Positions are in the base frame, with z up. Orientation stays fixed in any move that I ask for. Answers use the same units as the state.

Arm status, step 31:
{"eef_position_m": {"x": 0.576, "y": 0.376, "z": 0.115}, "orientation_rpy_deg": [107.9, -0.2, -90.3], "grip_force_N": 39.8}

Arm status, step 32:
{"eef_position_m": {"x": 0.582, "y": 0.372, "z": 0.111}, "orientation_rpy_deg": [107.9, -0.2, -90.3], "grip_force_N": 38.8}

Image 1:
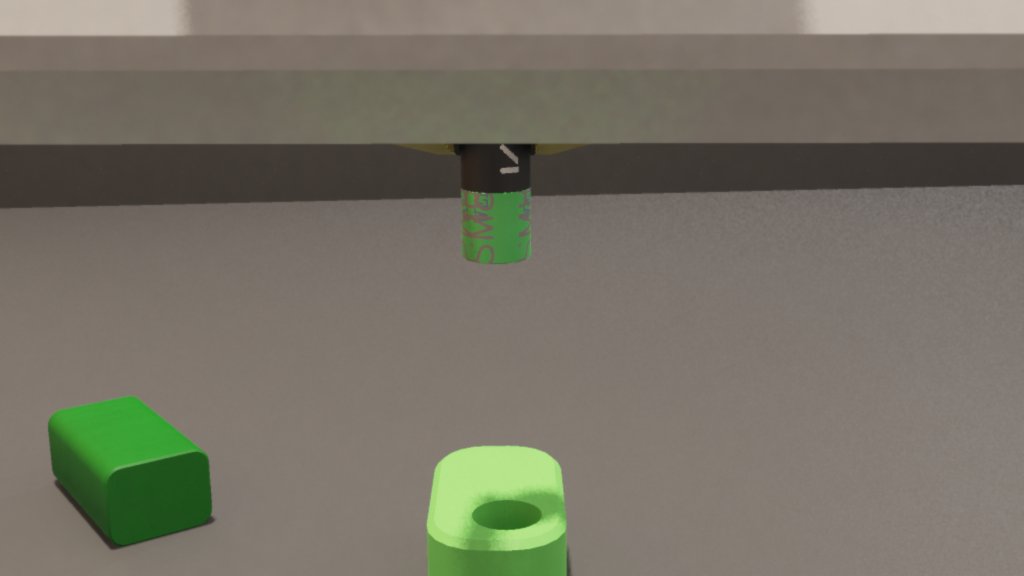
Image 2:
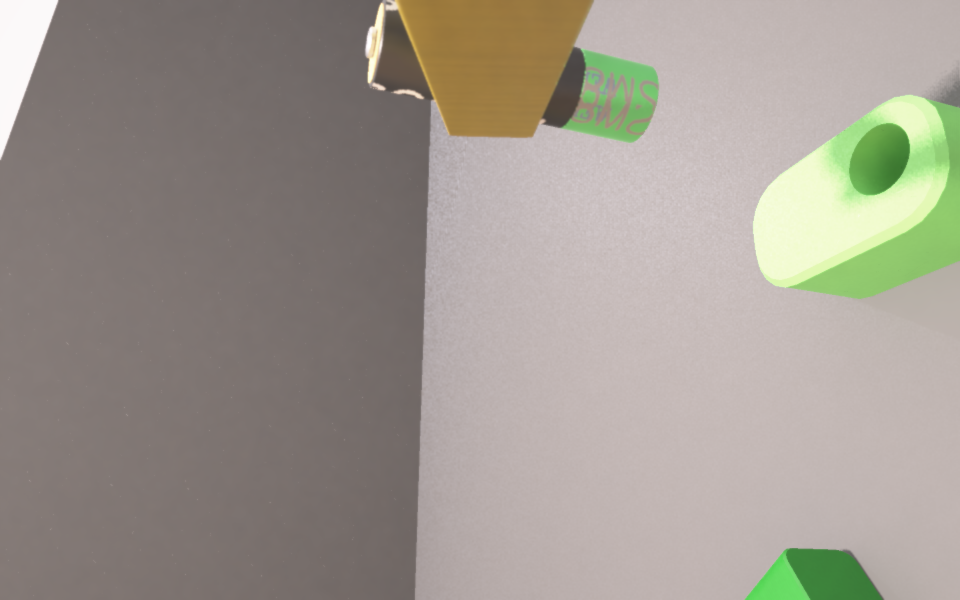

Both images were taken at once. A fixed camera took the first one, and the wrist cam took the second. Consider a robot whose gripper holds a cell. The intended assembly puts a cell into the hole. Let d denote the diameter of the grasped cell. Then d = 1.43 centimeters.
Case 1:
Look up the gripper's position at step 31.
{"x": 0.576, "y": 0.376, "z": 0.115}
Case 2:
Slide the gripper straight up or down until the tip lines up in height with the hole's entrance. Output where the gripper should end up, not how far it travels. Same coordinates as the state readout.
{"x": 0.582, "y": 0.372, "z": 0.052}
